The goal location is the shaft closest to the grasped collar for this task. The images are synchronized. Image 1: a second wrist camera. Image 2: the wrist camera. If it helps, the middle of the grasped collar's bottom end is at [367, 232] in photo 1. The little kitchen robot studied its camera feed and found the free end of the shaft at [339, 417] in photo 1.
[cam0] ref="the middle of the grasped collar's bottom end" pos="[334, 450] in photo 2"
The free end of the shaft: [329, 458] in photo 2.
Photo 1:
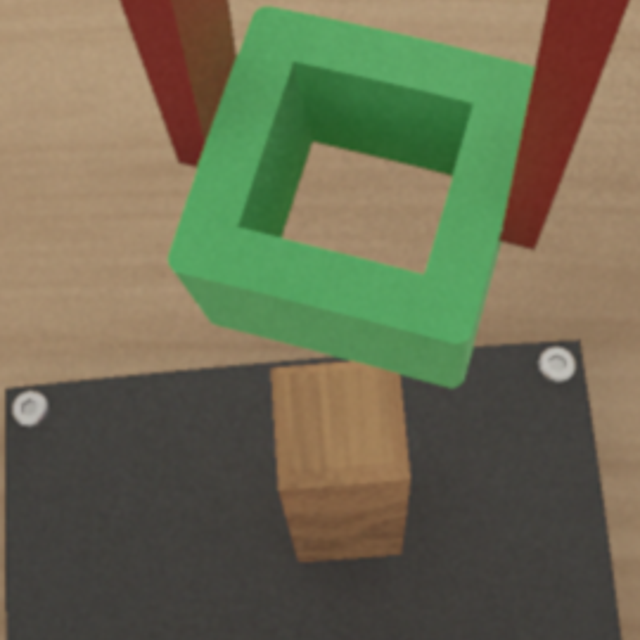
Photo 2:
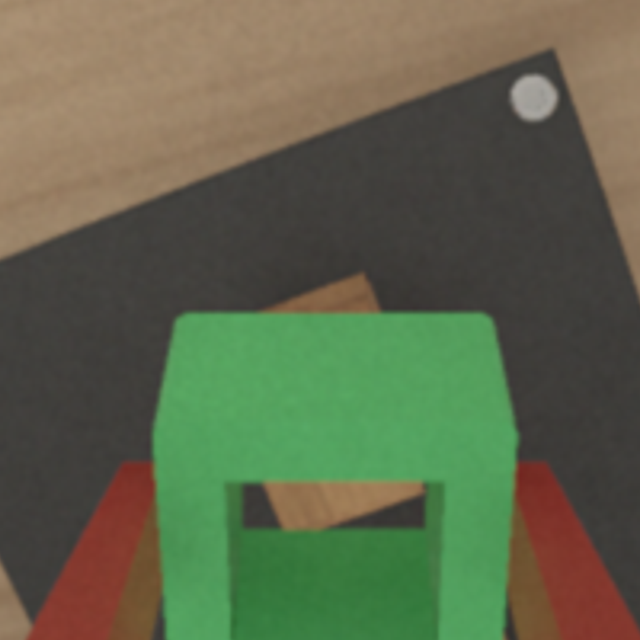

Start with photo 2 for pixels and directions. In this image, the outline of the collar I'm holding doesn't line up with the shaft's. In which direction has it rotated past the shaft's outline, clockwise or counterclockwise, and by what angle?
Clockwise, 21.0°.
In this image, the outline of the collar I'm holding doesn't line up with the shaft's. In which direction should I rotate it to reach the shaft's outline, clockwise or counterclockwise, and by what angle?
Counterclockwise, 21.0°.
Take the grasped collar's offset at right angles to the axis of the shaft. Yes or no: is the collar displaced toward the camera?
Yes
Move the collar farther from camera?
Yes
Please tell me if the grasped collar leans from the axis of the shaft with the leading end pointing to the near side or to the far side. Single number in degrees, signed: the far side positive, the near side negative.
-10.1
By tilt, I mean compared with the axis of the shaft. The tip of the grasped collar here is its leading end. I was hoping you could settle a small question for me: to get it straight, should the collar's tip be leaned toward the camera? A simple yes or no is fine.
No
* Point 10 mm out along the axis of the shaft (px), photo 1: [337, 391]
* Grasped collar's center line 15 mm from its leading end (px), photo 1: [360, 185]
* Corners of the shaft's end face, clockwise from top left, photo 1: [285, 375], [385, 367], [394, 462], [291, 470]
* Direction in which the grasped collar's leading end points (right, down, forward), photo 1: [0.05, 0.07, 1.00]
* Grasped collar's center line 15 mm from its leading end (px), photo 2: [334, 534]
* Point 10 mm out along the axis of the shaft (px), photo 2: [329, 489]
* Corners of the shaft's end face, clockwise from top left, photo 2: [254, 427], [363, 388], [403, 489], [297, 527]
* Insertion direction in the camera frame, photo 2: [0.00, -0.32, 0.95]
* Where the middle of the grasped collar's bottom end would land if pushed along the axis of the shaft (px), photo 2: [333, 360]
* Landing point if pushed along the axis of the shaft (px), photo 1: [367, 338]
